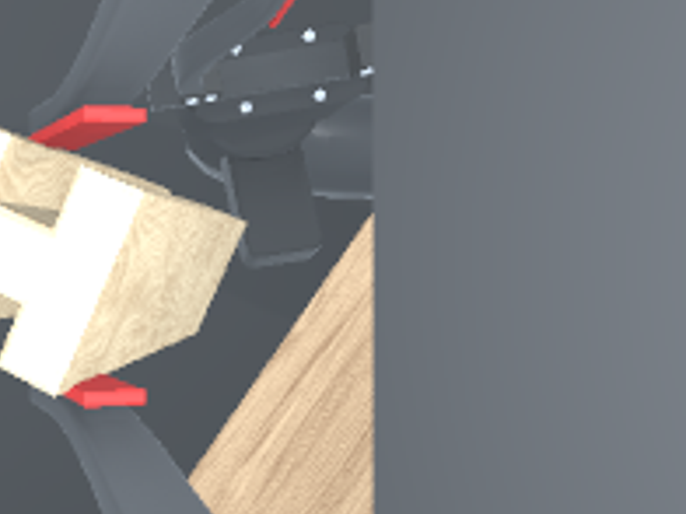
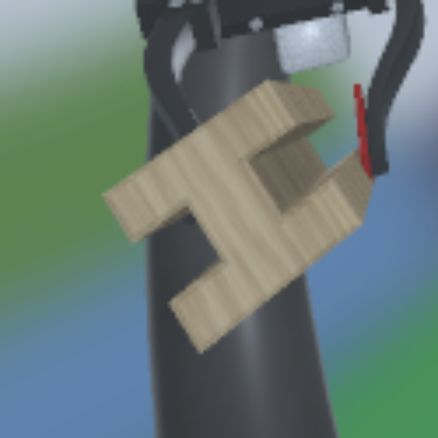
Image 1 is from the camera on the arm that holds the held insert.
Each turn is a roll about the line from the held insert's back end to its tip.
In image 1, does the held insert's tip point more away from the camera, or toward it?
Away

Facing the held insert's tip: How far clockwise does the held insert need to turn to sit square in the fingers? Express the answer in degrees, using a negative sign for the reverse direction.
24

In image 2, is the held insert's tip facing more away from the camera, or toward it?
Toward
